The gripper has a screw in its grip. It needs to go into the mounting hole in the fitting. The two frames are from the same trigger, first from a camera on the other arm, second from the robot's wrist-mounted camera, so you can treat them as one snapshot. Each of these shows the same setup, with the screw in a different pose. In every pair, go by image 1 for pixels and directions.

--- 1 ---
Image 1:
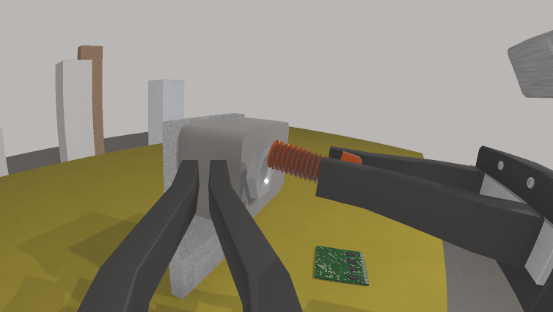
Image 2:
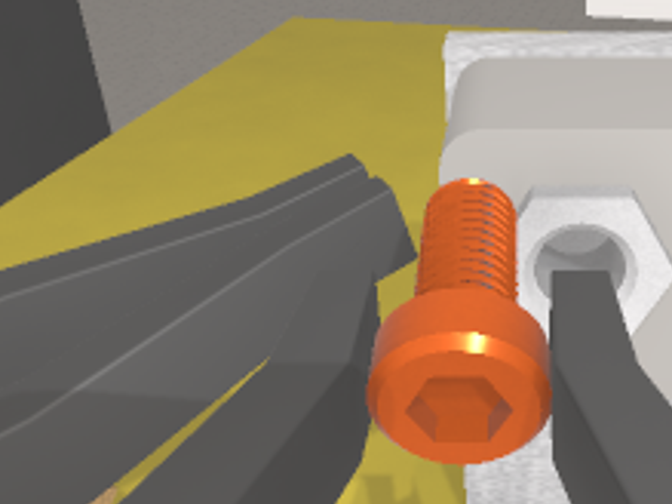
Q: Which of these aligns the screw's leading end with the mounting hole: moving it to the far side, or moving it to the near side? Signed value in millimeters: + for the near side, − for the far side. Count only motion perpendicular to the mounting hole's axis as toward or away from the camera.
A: -23

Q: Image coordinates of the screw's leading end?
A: x=272, y=153

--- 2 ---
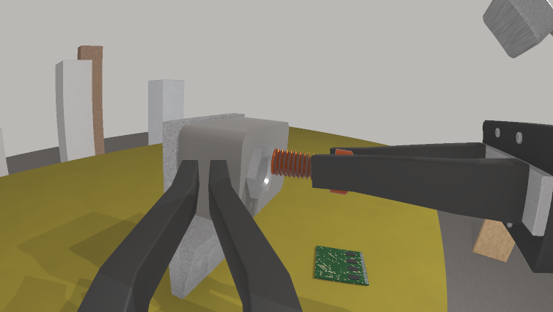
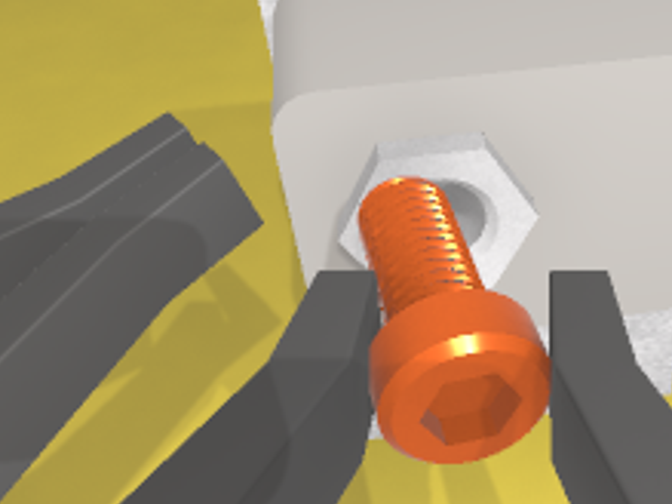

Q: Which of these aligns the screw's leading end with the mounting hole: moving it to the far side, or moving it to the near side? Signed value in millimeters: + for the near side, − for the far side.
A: -9

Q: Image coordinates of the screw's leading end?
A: x=273, y=161

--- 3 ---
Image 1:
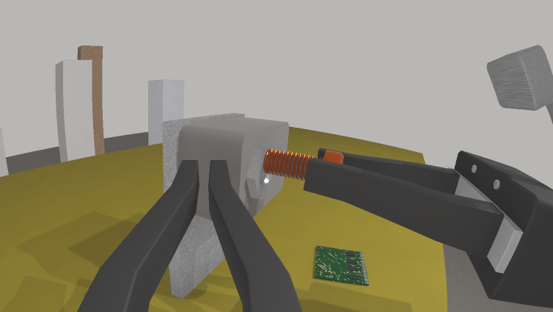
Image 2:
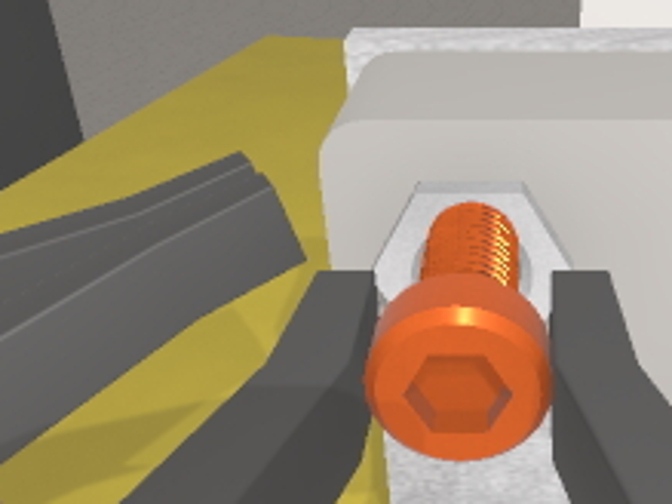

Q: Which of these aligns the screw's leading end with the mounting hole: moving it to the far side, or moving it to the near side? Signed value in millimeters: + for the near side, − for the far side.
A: -2

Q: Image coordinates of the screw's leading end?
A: x=267, y=161

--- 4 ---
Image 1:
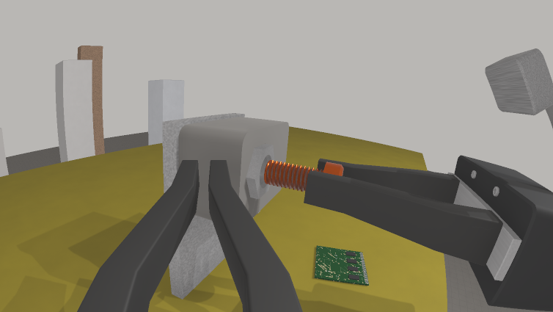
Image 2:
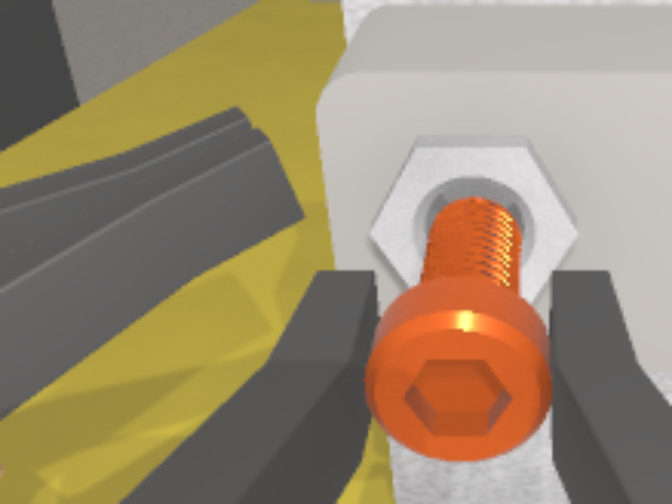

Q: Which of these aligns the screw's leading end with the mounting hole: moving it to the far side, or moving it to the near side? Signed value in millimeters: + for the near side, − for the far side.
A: 0

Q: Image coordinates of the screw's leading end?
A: x=268, y=171

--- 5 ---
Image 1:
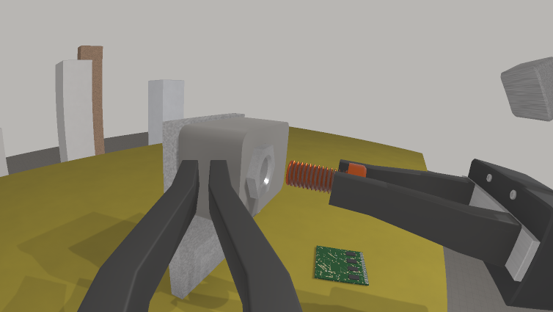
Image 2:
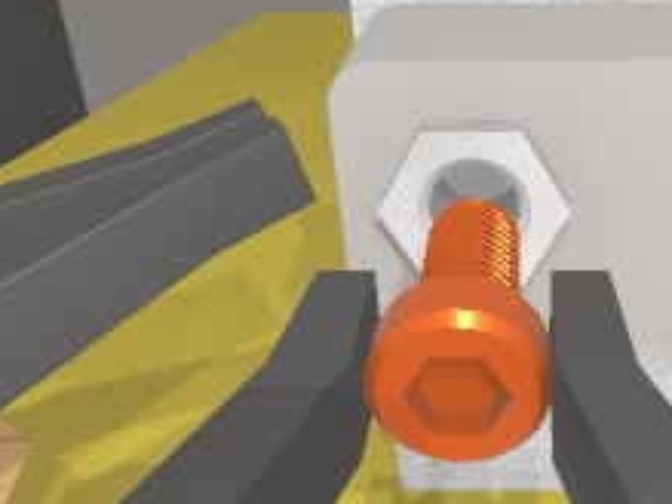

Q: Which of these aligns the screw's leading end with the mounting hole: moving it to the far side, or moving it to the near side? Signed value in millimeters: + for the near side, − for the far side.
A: 0

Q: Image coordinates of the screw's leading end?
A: x=289, y=172
